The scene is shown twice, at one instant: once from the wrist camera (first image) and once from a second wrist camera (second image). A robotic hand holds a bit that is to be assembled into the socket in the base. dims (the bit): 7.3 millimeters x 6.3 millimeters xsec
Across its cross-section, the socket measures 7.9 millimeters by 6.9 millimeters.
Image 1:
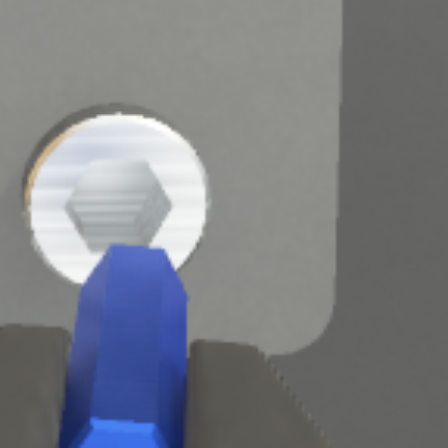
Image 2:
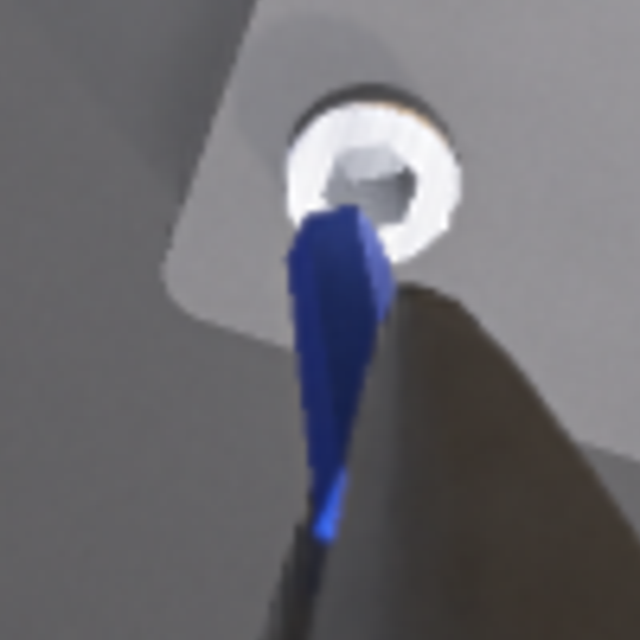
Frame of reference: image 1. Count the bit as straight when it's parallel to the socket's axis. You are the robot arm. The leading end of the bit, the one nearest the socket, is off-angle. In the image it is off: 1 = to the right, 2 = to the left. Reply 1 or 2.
1
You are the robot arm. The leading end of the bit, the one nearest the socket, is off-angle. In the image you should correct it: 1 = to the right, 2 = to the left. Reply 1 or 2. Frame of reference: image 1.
2
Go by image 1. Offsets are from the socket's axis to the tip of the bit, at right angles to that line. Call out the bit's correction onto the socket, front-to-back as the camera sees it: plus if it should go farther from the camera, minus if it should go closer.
-3 mm
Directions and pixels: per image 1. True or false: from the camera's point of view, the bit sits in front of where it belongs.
False
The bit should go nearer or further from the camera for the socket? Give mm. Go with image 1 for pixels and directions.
Nearer, 3 mm.
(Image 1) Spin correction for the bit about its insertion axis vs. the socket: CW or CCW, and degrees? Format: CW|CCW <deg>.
CCW 4
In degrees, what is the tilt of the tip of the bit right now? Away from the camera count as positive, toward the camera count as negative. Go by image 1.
+4°
